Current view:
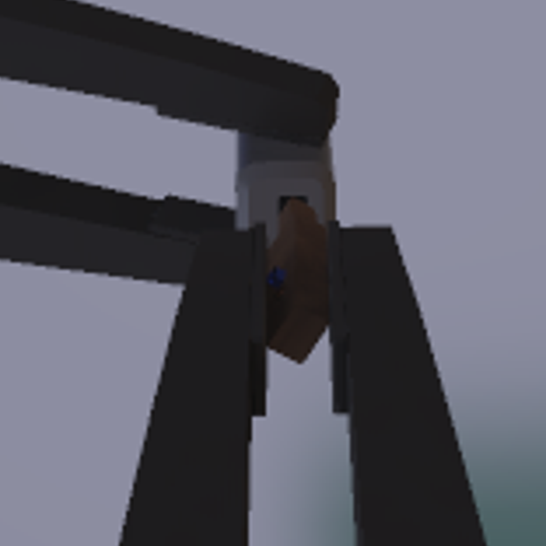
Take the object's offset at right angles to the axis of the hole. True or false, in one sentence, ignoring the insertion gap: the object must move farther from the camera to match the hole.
True, it must move farther from the camera.
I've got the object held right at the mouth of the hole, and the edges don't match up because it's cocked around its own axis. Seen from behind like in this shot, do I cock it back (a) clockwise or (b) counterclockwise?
b
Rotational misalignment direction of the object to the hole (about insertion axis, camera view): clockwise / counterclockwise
clockwise
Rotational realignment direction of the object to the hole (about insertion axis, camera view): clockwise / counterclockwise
counterclockwise
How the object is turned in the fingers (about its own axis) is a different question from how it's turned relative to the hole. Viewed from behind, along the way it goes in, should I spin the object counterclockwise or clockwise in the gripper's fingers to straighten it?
counterclockwise
